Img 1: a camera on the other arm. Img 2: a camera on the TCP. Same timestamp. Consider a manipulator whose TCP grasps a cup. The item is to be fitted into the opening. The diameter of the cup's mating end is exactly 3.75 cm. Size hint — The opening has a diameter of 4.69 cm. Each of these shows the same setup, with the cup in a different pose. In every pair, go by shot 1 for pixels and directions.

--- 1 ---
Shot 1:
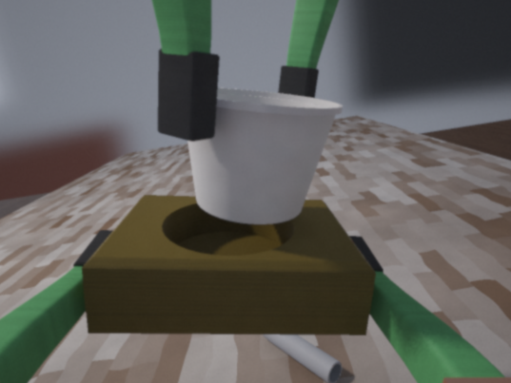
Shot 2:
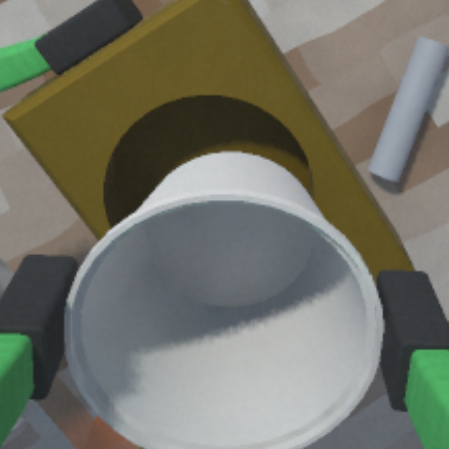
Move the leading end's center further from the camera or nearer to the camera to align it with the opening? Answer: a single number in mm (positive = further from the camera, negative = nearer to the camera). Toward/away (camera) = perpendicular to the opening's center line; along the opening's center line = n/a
-1.5
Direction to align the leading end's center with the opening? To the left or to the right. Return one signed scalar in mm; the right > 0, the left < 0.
-6.9
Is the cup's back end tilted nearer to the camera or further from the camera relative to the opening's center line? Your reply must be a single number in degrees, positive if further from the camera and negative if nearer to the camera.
-2
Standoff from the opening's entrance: 8.3 mm

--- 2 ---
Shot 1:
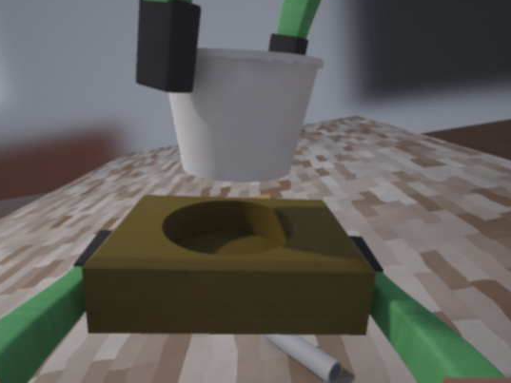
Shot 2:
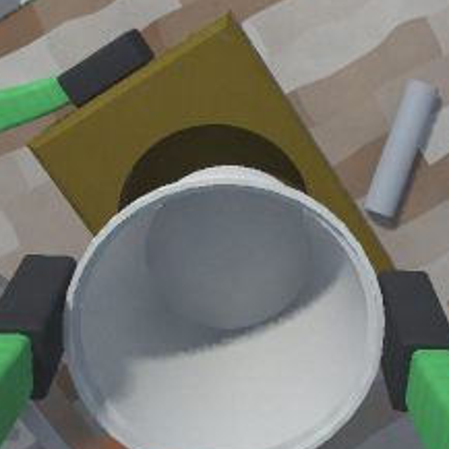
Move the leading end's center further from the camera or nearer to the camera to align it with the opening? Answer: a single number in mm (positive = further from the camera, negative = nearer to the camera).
-3.1
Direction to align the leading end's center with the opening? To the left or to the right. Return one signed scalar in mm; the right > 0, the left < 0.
-2.2
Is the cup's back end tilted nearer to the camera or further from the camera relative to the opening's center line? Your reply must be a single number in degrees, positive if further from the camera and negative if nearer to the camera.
0
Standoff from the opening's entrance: 20.0 mm

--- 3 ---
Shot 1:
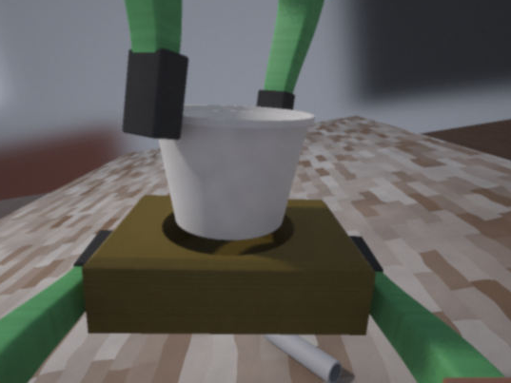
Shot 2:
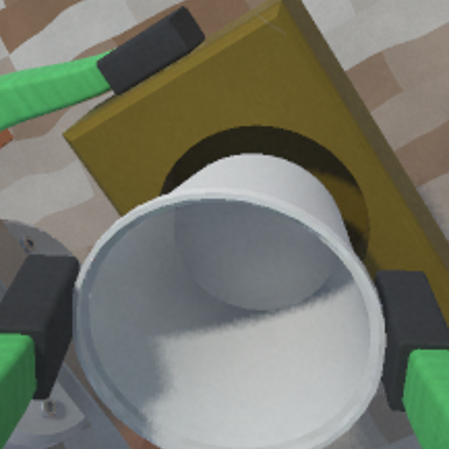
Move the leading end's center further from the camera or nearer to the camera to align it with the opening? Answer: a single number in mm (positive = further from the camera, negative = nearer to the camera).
0.8
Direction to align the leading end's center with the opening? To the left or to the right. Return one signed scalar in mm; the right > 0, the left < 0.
-0.1
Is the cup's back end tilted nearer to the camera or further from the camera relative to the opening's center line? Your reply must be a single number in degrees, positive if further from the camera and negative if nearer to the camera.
0
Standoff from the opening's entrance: 3.1 mm

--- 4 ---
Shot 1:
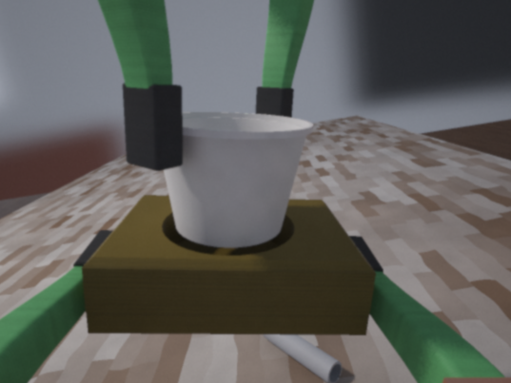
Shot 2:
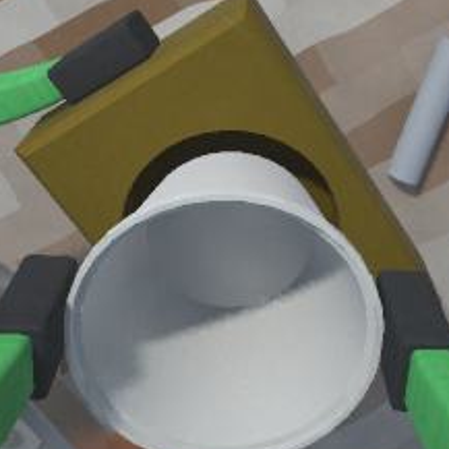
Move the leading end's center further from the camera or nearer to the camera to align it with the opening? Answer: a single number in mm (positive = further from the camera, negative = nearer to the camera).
0.0
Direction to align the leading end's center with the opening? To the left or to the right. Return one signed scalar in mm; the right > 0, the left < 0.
0.0
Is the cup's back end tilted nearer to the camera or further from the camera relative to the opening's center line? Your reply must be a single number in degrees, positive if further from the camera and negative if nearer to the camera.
0
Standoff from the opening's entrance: 0.2 mm

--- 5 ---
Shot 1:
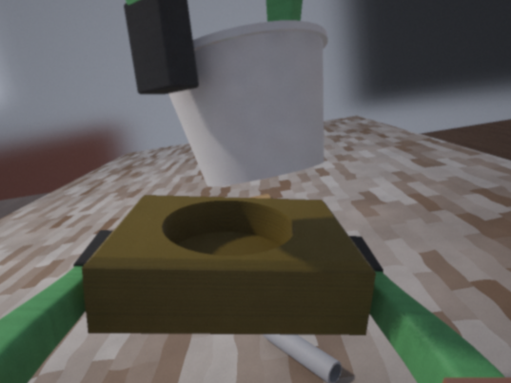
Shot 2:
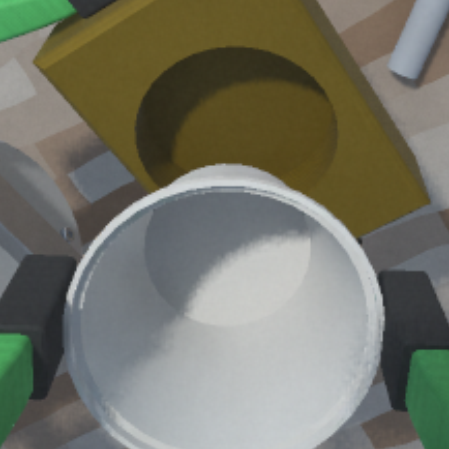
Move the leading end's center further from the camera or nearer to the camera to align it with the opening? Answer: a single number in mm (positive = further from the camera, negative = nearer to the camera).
8.5
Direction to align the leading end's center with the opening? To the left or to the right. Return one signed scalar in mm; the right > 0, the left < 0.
-11.5
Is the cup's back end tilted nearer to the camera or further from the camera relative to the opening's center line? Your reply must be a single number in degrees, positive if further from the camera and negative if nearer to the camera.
11
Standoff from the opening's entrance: 21.5 mm

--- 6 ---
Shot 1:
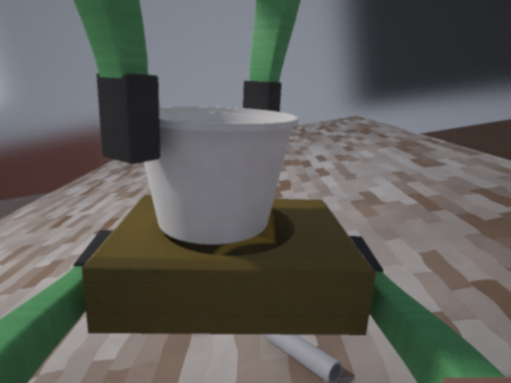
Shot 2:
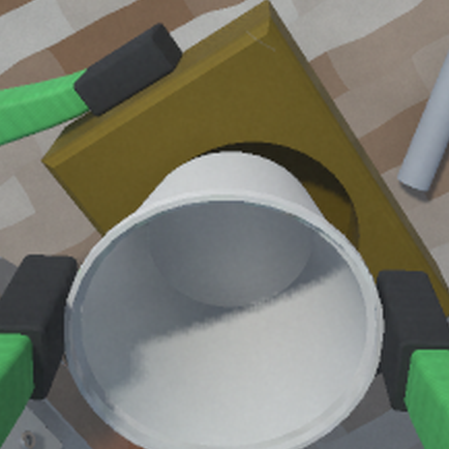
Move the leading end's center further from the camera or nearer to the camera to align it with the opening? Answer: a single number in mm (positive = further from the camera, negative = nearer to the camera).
1.9
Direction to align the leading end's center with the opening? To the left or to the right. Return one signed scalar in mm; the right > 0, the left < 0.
5.4
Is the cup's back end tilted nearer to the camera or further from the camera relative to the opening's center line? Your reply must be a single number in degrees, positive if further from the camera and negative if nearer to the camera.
0
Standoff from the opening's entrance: 2.3 mm
